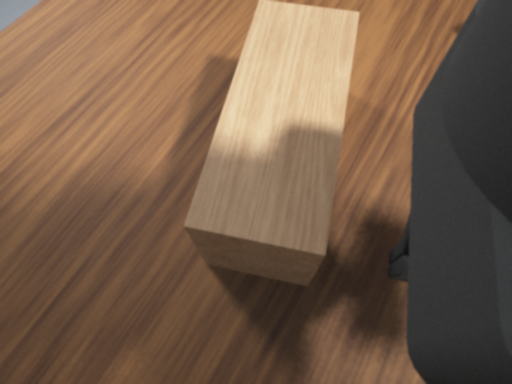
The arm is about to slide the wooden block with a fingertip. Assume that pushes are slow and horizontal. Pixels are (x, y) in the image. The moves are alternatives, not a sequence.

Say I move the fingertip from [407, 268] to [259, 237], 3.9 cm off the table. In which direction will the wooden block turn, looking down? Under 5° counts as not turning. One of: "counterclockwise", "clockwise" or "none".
clockwise

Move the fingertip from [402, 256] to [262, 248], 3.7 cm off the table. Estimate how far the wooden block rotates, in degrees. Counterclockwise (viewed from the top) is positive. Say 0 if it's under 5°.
-20

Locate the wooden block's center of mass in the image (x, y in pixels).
[282, 137]

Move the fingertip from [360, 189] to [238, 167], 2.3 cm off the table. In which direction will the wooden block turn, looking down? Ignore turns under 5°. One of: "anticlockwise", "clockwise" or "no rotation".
clockwise

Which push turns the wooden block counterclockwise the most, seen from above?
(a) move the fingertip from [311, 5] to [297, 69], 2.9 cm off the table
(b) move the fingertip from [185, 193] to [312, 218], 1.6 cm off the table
(b)
